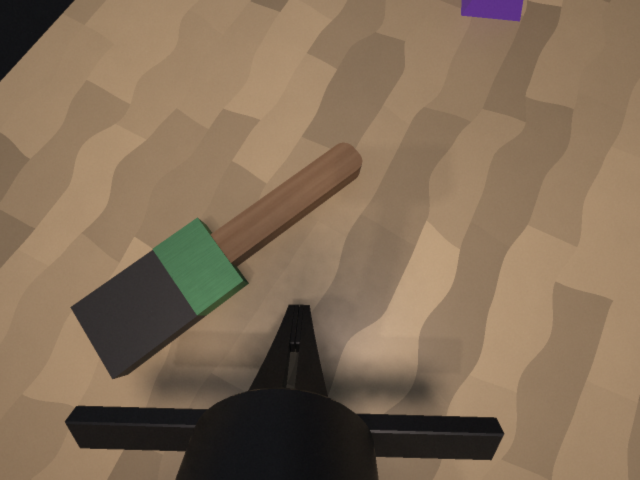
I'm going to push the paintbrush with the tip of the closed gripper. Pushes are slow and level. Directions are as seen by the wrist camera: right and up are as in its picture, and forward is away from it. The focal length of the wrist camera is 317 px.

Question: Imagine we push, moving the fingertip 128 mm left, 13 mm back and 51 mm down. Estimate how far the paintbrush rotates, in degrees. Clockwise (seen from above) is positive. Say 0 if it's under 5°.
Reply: 0
